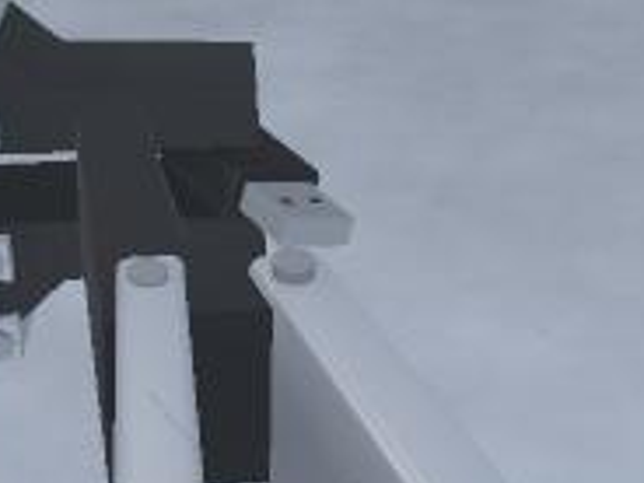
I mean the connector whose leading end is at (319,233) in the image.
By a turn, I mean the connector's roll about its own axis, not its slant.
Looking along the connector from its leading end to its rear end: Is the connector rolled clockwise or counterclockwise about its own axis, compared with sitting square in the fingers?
clockwise
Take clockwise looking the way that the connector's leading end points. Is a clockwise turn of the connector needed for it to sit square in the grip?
yes
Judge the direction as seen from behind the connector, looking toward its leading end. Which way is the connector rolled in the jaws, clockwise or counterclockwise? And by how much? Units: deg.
counterclockwise, 16.6 degrees
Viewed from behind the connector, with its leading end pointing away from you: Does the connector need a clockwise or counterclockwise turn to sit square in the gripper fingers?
clockwise
